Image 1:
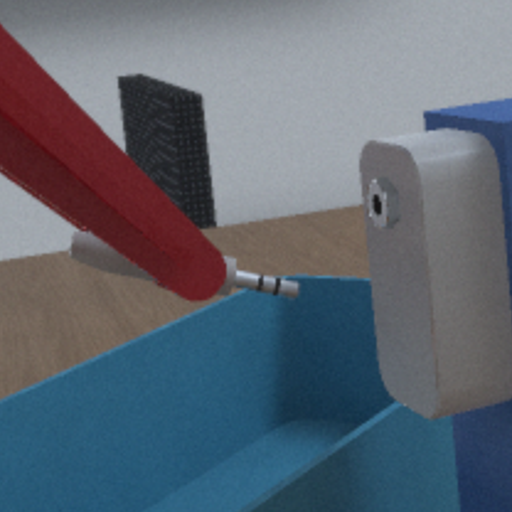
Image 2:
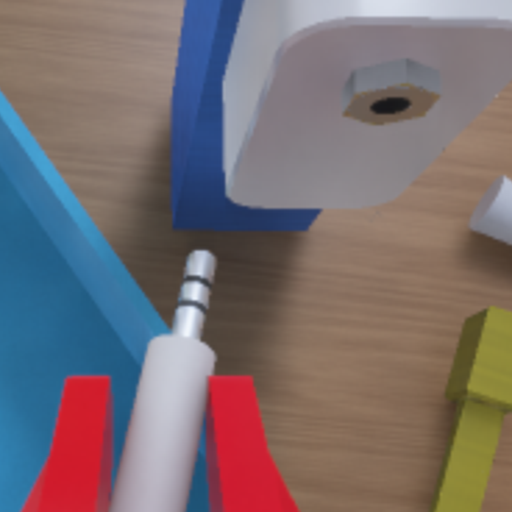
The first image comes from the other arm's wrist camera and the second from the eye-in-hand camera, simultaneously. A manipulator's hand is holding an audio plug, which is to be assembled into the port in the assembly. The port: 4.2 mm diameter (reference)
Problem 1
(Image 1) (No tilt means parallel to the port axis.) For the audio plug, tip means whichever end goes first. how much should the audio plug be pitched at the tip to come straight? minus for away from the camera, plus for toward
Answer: -9°

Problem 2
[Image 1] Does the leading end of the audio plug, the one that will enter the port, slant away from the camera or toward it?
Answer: toward

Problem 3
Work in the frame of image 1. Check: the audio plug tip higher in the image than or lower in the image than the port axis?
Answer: lower

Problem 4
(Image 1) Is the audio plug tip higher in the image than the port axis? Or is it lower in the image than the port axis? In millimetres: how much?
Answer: lower, 13.9 mm

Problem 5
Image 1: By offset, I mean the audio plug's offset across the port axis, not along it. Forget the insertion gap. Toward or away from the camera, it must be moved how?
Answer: Toward the camera

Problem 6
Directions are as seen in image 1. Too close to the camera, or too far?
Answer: Too far.

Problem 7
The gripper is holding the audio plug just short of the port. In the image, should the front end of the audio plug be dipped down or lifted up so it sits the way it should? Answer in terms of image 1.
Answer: up

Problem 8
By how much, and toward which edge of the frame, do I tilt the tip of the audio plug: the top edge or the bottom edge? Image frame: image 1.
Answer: 22° toward the top edge
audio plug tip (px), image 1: (298, 291)
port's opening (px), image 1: (377, 204)
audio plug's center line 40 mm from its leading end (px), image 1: (104, 251)
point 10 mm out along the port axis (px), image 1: (330, 213)
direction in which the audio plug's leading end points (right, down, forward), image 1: [0.96, 0.22, 0.18]
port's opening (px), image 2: (390, 105)
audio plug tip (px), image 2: (202, 256)
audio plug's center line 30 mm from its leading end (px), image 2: (153, 482)
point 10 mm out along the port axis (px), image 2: (395, 197)
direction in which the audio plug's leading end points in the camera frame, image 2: [0.20, -0.85, 0.49]
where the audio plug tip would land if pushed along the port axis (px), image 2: (201, 168)
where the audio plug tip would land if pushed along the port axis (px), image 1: (347, 281)

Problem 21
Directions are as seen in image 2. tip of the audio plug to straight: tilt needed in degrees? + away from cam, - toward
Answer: -22°
